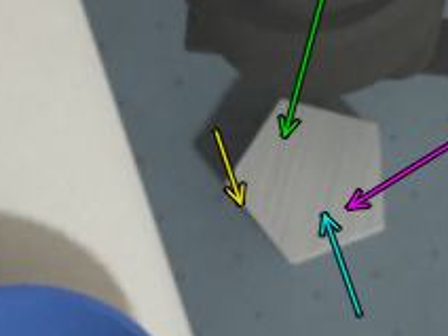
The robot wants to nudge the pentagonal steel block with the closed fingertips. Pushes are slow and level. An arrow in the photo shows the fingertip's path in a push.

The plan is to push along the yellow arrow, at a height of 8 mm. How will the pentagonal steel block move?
It slides, and turns counterclockwise by about 25° (seen from above).
